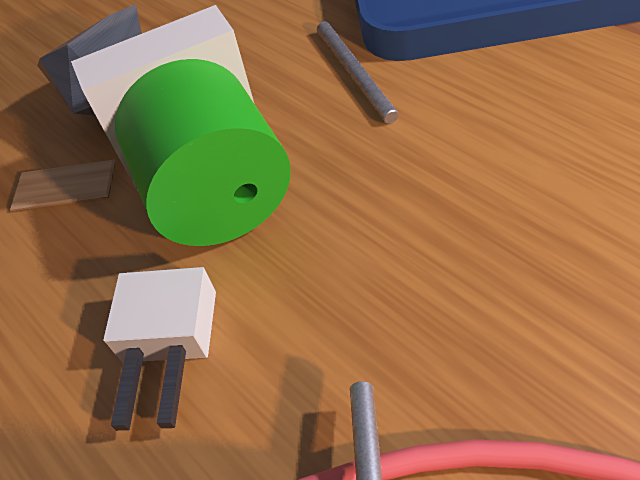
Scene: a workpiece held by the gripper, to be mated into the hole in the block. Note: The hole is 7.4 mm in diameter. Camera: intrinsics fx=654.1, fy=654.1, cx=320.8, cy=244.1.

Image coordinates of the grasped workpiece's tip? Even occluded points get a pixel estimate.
(361, 387)
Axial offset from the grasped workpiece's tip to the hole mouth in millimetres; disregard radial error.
67 mm
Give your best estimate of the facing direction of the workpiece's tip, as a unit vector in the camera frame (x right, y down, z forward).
[-0.03, -0.72, 0.70]
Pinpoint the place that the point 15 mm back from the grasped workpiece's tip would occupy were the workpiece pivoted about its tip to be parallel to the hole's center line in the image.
(391, 440)
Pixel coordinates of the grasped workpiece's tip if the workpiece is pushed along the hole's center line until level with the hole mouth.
(258, 207)
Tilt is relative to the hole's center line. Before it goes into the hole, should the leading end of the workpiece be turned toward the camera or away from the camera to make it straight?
toward
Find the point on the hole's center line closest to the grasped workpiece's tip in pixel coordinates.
(349, 377)
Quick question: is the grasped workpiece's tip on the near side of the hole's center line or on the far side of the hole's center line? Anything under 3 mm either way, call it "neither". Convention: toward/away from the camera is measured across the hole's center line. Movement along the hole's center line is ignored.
far side
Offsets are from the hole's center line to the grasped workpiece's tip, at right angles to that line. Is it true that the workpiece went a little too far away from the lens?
Yes
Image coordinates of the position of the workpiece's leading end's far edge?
(363, 393)
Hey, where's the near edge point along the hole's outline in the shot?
(241, 185)
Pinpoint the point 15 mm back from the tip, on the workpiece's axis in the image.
(366, 444)
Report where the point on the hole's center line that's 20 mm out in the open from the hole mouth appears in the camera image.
(271, 239)
